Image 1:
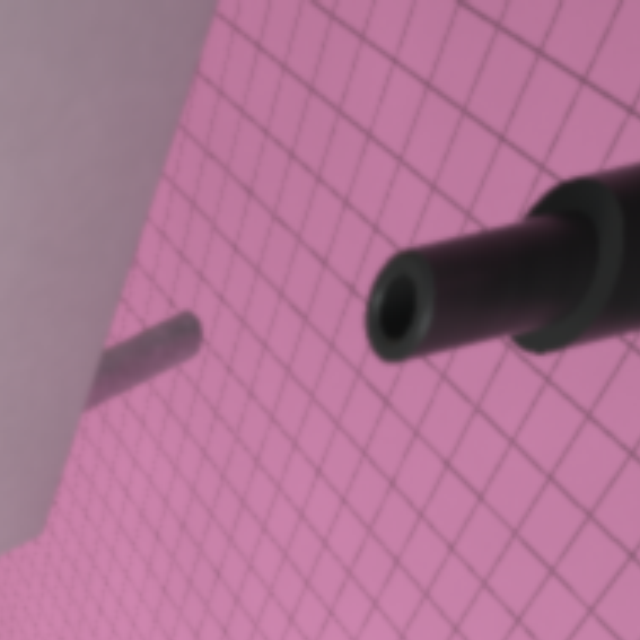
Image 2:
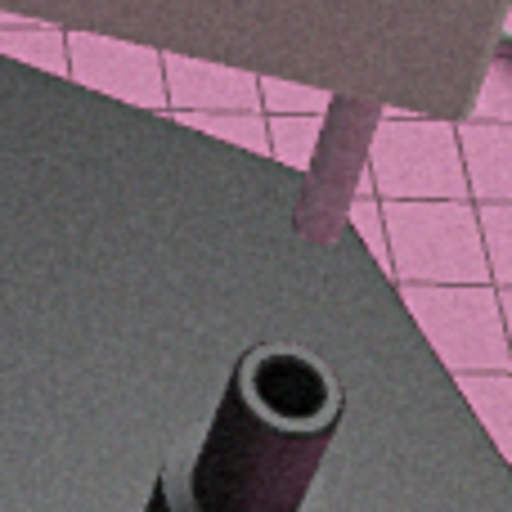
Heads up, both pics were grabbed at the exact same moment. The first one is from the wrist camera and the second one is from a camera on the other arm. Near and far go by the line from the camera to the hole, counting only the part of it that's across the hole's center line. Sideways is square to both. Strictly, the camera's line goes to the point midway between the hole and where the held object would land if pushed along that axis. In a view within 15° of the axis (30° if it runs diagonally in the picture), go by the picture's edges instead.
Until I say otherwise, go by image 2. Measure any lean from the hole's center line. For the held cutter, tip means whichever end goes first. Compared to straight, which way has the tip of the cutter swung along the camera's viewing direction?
Toward the camera
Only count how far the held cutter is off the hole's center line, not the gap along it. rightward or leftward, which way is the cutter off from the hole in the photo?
leftward
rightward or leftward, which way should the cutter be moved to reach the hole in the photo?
rightward
